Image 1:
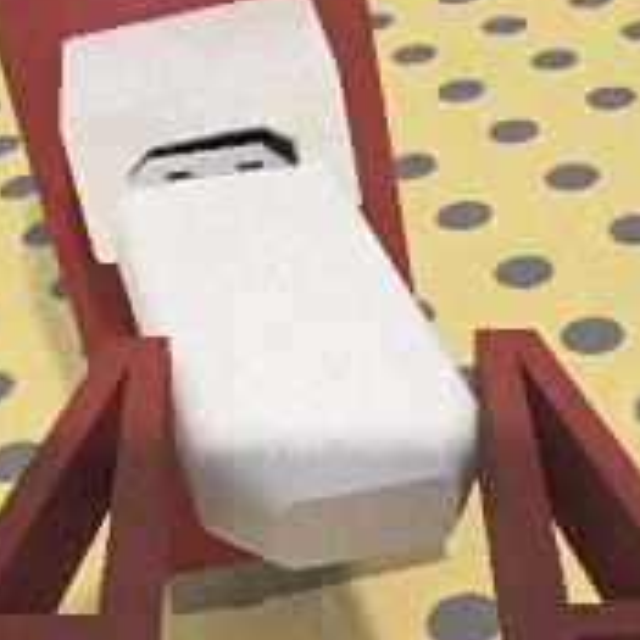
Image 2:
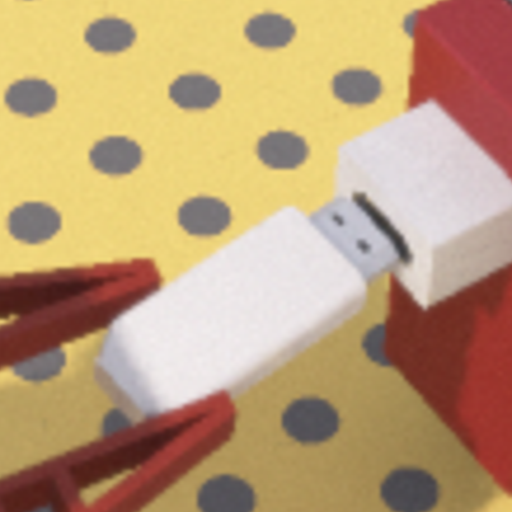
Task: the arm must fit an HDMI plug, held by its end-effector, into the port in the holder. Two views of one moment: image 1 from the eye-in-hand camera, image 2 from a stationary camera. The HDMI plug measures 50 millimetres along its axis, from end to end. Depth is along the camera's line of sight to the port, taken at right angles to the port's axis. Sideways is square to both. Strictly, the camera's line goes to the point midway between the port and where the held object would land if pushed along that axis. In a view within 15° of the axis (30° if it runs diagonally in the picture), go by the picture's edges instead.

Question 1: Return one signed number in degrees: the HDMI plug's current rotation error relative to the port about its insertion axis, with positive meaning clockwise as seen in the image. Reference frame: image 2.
8.6
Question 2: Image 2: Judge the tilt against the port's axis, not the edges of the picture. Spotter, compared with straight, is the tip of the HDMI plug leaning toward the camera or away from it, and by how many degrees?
Away from the camera, 4.1°
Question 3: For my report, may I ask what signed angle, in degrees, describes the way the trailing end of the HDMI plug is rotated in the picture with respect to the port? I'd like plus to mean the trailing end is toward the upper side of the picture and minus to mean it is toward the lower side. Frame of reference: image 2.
-6.0°
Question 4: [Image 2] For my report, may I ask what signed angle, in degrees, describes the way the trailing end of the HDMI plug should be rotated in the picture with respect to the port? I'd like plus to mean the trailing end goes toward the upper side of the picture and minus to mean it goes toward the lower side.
+6.0°
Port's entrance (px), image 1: (213, 165)
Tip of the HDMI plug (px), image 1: (206, 172)
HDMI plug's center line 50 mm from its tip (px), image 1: (367, 522)
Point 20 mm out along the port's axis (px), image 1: (234, 281)
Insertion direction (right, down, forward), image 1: [-0.07, -0.55, 0.83]
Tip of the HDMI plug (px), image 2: (368, 227)
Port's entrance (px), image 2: (382, 226)
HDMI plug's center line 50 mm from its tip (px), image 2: (120, 396)
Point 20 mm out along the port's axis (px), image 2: (276, 281)
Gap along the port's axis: 2.1 mm
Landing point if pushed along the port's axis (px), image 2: (379, 221)
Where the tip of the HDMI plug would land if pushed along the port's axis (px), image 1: (204, 161)
